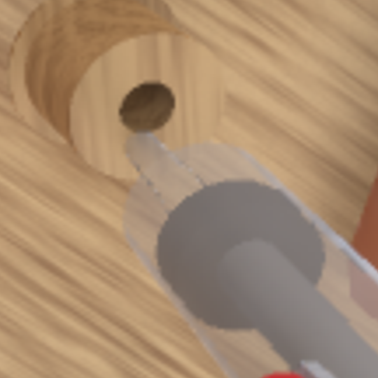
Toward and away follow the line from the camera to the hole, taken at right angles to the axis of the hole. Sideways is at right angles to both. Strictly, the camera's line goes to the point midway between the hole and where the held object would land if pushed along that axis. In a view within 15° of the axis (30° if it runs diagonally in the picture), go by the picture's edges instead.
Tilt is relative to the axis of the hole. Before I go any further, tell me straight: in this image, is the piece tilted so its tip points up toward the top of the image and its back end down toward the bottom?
Yes

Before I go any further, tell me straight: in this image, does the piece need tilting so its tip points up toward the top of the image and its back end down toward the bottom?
No

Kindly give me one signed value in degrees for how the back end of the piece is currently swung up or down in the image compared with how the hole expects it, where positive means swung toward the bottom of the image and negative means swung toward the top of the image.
+3°

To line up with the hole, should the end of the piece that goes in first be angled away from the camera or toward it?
toward

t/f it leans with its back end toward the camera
true

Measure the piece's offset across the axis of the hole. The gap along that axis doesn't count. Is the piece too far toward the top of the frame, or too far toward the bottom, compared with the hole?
Too far toward the bottom
